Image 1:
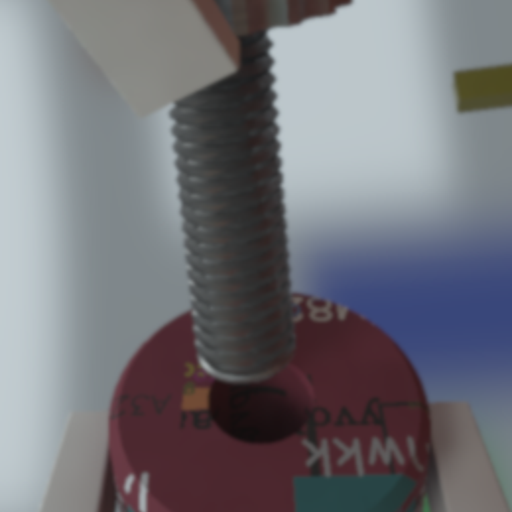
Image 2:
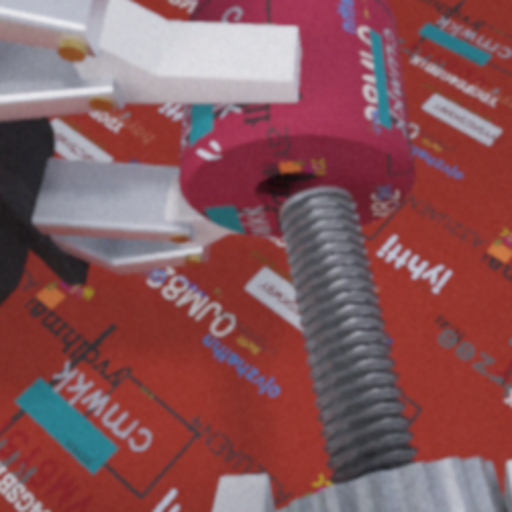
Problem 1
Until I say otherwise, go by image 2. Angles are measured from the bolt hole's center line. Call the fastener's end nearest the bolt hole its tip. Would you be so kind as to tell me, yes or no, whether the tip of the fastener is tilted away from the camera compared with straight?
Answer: Yes

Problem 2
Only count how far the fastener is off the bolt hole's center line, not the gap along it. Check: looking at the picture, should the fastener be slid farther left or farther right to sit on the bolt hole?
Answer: Farther left

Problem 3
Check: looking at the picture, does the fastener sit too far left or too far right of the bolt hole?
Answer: Too far right

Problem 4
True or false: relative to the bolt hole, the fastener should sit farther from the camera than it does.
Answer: True

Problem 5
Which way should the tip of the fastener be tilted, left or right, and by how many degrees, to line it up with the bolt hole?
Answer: Right, 8.3 degrees

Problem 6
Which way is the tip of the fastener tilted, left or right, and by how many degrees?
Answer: Left, 8.3 degrees
